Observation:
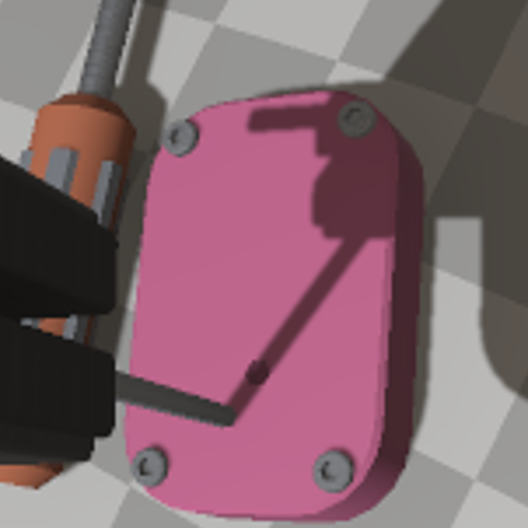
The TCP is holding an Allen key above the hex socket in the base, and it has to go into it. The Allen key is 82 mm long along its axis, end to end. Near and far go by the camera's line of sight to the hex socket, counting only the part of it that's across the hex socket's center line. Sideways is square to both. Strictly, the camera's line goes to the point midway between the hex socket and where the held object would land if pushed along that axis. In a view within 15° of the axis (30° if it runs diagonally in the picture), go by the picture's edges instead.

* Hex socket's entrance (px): (257, 372)
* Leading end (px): (226, 417)
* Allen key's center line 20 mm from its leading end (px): (171, 401)
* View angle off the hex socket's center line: 28°
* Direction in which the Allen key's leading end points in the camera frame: [0.24, 0.00, 0.97]
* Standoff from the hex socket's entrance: 0 mm
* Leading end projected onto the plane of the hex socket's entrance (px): (228, 417)
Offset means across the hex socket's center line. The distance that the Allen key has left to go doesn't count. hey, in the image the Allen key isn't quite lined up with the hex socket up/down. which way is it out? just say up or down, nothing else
down
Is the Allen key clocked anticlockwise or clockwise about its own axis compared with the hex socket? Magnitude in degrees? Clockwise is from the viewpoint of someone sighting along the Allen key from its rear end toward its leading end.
Unclear from this view: probably between 26° clockwise and 13° anticlockwise. I'd look again from closer, or from another side.
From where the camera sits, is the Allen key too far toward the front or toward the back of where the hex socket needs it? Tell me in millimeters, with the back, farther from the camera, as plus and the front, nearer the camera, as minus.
+2 mm
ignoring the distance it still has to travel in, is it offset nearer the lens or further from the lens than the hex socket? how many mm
further from the lens, 2 mm
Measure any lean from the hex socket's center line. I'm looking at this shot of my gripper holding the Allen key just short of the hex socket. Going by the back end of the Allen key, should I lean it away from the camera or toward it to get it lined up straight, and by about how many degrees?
Away from the camera, 11°
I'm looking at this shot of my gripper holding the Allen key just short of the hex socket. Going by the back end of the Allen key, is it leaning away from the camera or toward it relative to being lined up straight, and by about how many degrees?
Toward the camera, 11°
